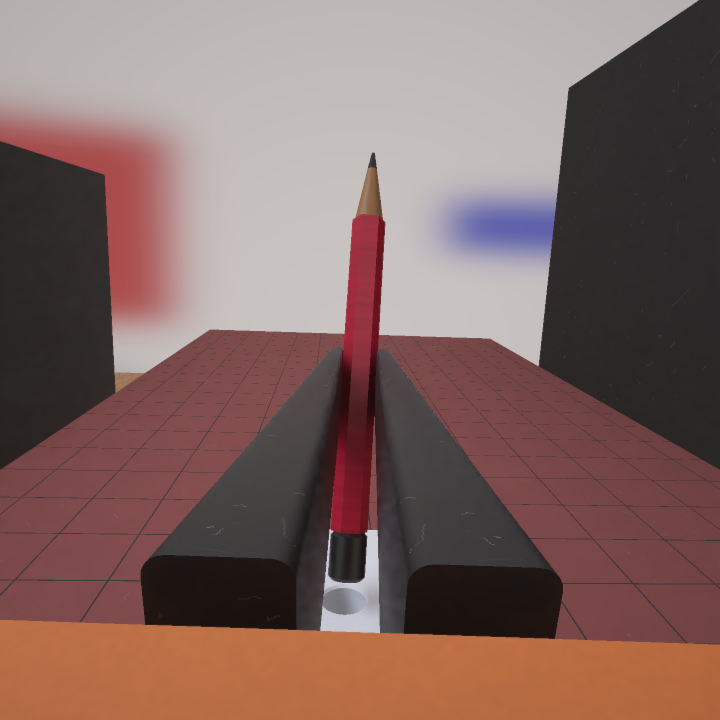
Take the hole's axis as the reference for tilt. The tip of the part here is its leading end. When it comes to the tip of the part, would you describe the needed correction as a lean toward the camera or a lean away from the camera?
Away

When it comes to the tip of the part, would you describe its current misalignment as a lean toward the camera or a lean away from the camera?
Toward

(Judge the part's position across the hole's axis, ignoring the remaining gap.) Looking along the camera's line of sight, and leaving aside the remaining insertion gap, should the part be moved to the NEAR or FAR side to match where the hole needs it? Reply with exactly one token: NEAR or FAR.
FAR
